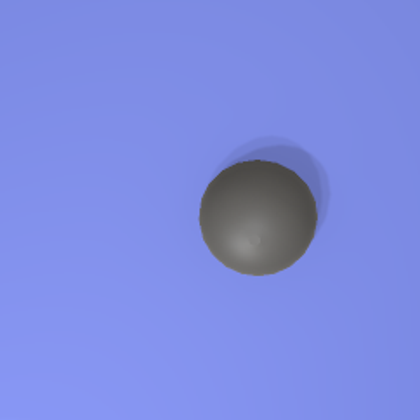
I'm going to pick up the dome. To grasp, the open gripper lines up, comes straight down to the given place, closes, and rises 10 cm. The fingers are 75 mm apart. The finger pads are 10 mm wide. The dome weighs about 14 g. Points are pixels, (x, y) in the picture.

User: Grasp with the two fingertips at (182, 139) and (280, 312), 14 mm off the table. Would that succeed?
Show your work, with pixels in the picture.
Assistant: Way in: clear.
The fingers overlap it by 8 mm from their tips.
They meet a corner or a slope.
That's too steep for friction to hold.
Answer: No
